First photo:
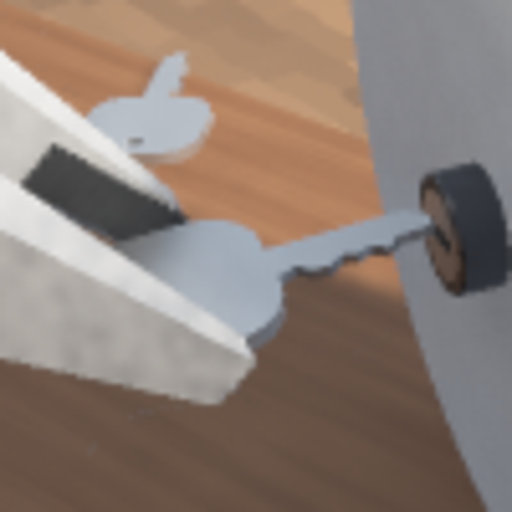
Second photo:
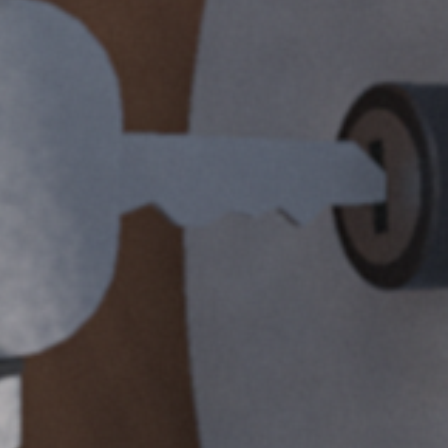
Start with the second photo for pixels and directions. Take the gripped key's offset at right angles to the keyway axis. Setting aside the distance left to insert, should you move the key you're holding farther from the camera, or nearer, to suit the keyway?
Farther
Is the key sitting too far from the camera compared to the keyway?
No
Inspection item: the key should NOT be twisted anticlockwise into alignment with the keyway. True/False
False
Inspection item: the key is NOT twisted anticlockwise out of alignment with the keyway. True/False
True
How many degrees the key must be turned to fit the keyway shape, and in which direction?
7° counterclockwise
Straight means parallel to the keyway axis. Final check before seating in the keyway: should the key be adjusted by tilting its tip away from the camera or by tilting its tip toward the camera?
It should be adjusted by tilting its tip 5° away from the camera.
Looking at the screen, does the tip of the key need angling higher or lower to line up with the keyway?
Higher
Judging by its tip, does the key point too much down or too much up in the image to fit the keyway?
down
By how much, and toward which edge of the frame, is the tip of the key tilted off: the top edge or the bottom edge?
2° toward the bottom edge
